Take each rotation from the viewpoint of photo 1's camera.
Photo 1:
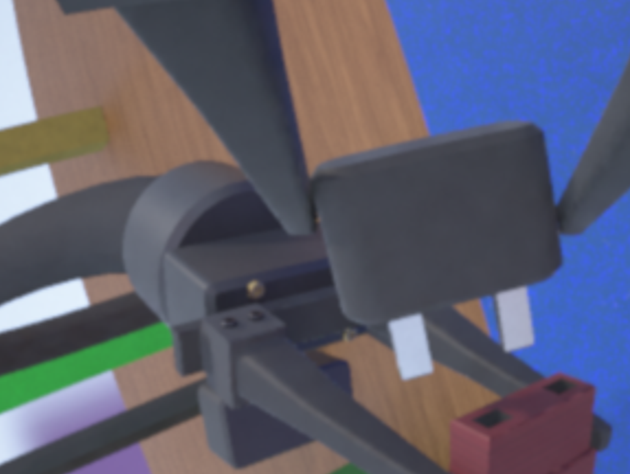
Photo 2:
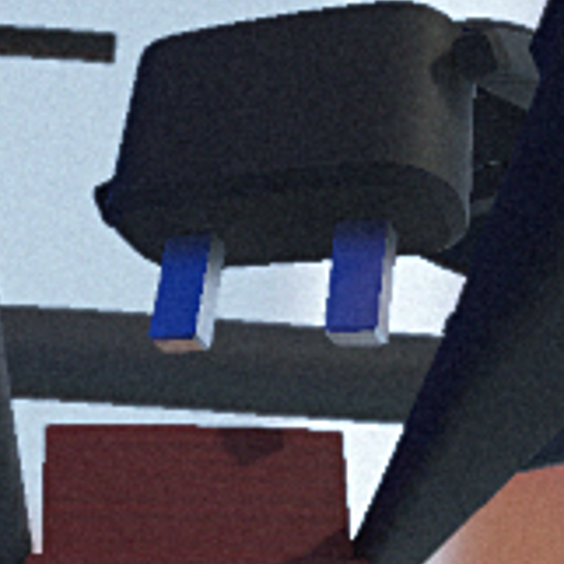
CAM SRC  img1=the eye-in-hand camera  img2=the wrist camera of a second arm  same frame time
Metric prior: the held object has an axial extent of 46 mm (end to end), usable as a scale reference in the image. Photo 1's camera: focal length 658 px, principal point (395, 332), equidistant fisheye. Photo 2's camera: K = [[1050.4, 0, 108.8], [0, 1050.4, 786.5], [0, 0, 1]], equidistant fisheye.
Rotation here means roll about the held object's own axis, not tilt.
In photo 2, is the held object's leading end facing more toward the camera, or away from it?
Toward

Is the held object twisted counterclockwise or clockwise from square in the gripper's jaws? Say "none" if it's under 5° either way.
Counterclockwise
